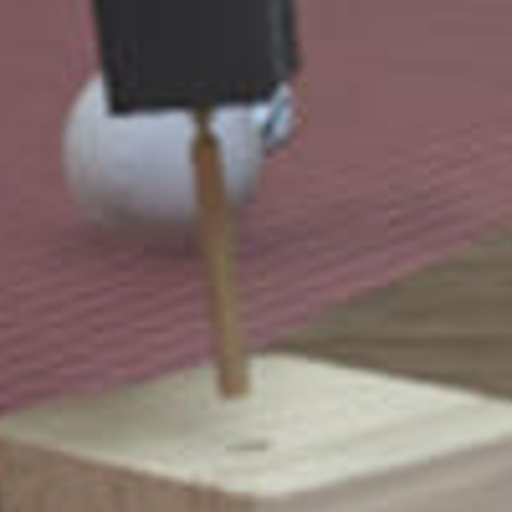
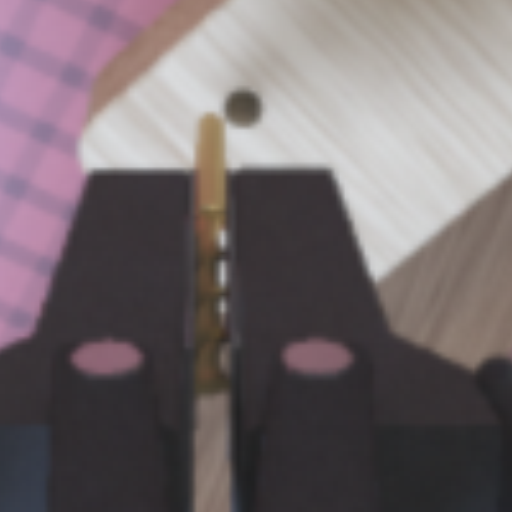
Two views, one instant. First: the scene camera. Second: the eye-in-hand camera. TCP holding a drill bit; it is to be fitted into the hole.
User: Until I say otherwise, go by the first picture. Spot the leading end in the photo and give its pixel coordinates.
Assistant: (236, 396)
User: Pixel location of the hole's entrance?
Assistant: (251, 446)
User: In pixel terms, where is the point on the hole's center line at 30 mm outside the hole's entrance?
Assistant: (216, 163)
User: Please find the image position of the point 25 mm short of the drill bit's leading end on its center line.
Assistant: (206, 158)
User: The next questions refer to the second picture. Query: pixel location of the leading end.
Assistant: (210, 126)
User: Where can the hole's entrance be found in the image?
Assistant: (243, 109)
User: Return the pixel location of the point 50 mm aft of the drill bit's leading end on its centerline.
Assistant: (211, 326)
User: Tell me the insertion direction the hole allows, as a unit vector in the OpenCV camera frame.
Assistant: [0.00, -0.35, 0.94]
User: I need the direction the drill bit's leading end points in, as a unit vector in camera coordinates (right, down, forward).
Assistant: [0.00, -0.35, 0.94]
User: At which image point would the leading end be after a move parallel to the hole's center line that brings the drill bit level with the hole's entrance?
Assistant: (210, 107)
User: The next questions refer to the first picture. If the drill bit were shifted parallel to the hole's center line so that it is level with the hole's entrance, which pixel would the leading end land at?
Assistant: (243, 455)
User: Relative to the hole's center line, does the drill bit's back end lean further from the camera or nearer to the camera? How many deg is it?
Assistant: 0°
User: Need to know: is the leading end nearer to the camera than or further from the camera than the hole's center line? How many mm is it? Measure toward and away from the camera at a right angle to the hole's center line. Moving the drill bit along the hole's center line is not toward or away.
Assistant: nearer, 3.7 mm
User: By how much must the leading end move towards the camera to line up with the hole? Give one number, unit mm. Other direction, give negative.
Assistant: -3.7
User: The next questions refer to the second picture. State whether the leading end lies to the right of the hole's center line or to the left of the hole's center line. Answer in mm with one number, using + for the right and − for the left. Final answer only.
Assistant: -3.8
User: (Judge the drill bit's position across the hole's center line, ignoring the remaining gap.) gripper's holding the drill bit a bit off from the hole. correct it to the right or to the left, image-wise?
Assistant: to the right
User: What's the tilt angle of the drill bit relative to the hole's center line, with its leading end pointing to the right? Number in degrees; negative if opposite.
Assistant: 0
